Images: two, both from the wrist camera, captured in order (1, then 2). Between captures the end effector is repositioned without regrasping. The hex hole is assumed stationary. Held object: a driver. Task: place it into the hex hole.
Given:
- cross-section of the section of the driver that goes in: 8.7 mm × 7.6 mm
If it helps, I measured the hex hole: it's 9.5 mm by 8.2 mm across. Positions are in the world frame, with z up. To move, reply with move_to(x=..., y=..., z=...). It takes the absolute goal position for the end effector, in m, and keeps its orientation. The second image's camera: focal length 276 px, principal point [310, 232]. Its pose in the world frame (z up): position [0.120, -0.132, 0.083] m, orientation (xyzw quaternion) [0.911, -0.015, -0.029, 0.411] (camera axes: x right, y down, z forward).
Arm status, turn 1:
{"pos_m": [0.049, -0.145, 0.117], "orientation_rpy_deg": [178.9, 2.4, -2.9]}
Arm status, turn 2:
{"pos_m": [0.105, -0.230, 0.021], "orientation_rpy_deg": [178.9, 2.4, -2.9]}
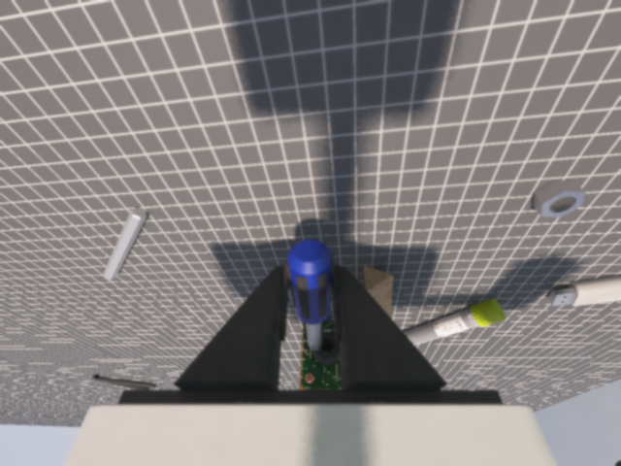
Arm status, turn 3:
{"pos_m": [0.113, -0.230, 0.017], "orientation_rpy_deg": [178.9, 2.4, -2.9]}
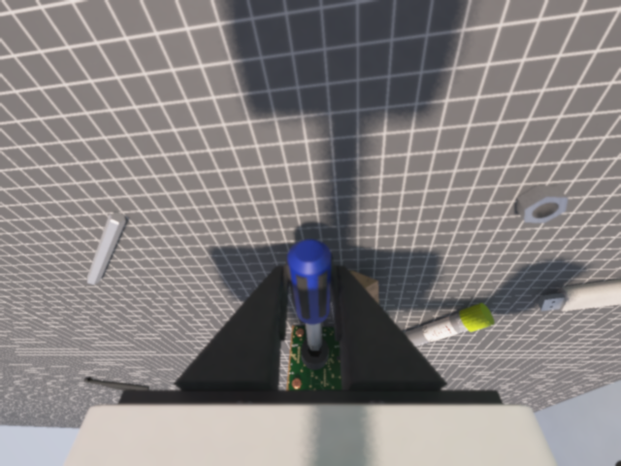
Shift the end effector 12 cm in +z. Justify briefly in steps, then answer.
Now at [0.113, -0.230, 0.017]
Move by [0.000, 0.000, 0.120]
x: 0.113 + 0.000 = 0.113
y: -0.230 + 0.000 = -0.230
z: 0.017 + 0.120 = 0.137
So: move_to(x=0.113, y=-0.230, z=0.137)

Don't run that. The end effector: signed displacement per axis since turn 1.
[0.064, -0.085, -0.100]
